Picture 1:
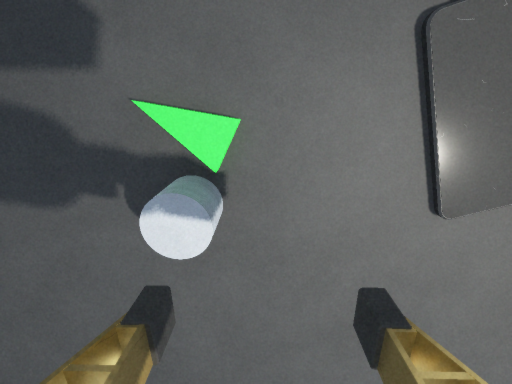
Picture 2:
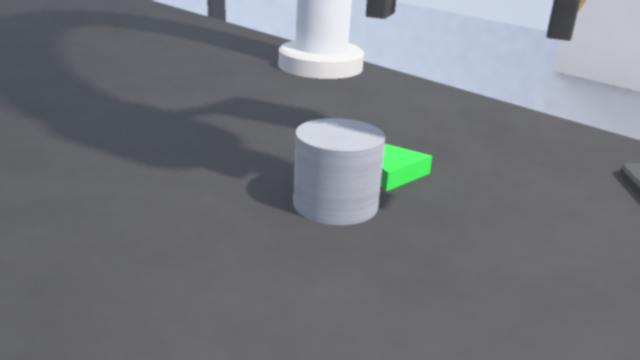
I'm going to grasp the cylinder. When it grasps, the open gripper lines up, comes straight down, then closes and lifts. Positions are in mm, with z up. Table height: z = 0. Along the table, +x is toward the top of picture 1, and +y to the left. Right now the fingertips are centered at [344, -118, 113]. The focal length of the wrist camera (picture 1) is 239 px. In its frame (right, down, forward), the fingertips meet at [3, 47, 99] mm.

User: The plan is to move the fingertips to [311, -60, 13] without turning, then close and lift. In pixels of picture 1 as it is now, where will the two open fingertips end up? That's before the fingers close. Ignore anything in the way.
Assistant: [152, 244] and [238, 245]

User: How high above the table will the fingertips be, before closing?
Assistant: 13 mm

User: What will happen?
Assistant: A finger catches its edge, and pushes it aside.
